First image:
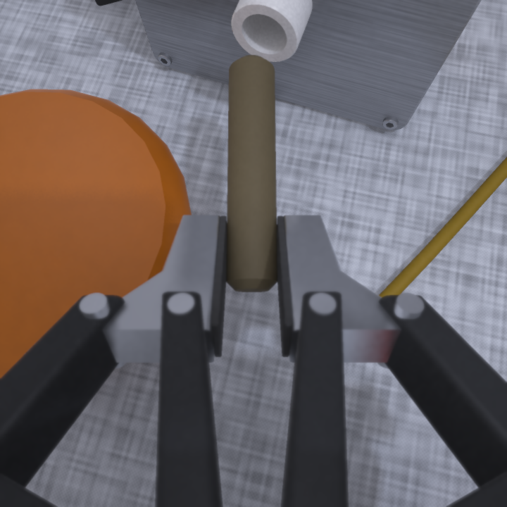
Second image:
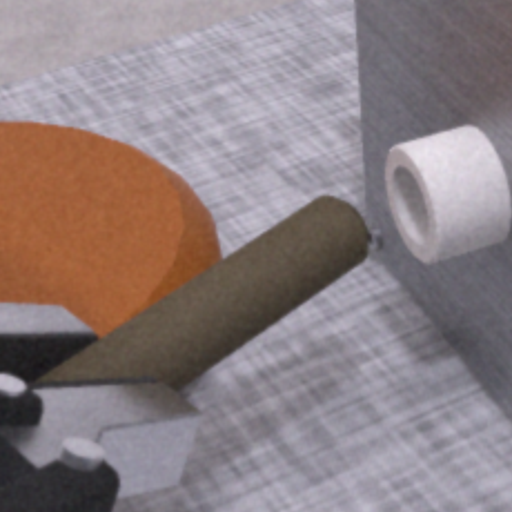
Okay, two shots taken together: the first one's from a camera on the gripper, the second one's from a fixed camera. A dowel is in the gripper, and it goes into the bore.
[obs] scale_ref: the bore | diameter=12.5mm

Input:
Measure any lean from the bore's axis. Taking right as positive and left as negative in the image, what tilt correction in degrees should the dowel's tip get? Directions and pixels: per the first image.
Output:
19.9°
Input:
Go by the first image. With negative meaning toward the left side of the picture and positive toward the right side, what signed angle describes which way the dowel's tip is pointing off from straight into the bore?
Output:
-19.9°
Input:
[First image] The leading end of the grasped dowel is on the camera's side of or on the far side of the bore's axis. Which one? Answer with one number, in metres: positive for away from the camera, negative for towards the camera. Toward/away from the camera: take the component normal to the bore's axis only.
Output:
-0.0001
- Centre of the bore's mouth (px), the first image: [264, 35]
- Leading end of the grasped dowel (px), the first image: [251, 65]
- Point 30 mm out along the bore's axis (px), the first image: [224, 130]
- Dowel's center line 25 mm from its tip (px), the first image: [251, 156]
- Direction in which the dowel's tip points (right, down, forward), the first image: [0.00, -0.98, 0.20]
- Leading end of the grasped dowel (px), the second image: [350, 222]
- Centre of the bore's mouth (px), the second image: [410, 205]
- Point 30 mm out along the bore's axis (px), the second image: [222, 260]
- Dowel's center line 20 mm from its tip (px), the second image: [248, 291]
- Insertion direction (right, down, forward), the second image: [0.90, -0.26, 0.35]
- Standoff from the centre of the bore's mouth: 0.0099 m
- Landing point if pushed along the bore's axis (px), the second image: [410, 205]
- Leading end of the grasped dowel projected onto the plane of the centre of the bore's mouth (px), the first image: [264, 35]
